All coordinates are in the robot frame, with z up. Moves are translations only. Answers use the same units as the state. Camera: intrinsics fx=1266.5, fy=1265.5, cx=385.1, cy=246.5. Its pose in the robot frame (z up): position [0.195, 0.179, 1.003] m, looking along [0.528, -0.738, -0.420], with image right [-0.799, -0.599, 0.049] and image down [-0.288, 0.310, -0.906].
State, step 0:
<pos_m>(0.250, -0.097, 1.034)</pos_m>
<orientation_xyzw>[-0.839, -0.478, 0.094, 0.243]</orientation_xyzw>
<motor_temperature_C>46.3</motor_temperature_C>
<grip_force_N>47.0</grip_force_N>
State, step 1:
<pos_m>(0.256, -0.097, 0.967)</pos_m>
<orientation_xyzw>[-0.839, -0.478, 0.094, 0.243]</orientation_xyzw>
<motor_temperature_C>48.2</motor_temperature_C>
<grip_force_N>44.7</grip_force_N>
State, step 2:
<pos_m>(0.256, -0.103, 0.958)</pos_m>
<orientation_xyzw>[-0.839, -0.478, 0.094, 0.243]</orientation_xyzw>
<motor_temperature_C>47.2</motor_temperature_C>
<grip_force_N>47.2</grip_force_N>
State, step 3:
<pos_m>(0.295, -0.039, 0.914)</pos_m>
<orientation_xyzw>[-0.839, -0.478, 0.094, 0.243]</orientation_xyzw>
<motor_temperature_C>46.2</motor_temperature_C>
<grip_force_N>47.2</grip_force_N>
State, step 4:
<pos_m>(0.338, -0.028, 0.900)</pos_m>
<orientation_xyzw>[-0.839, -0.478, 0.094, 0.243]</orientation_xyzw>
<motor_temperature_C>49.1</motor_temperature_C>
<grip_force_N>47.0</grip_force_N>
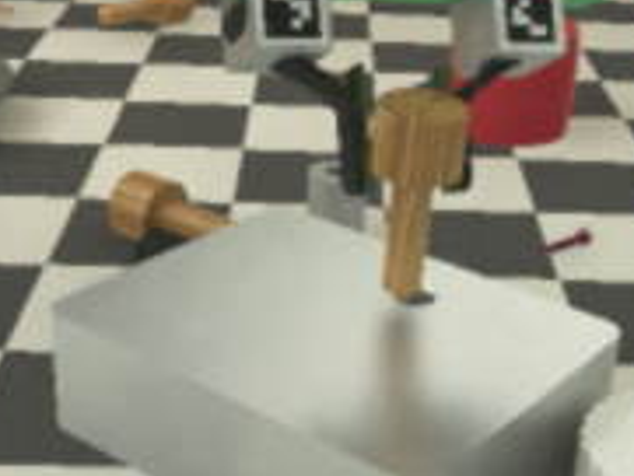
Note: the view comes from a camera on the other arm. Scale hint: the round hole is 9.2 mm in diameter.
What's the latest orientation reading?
[-0.839, -0.478, 0.094, 0.243]
